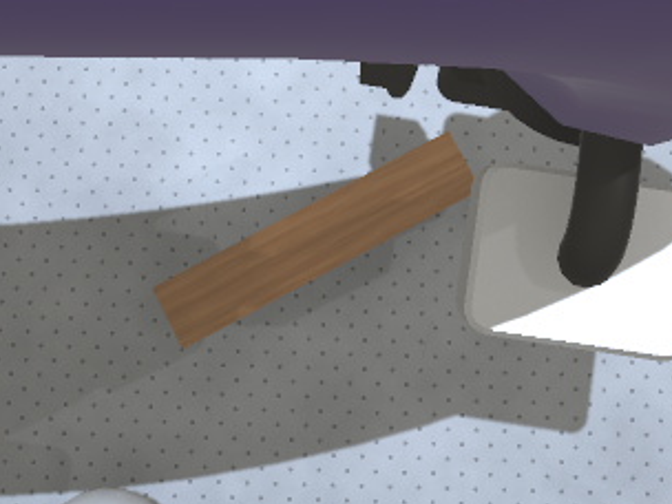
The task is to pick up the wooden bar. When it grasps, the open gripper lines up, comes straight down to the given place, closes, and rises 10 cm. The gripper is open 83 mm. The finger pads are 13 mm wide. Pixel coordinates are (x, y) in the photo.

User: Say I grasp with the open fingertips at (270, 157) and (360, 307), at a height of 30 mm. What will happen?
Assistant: The fingers miss it, and close on air.
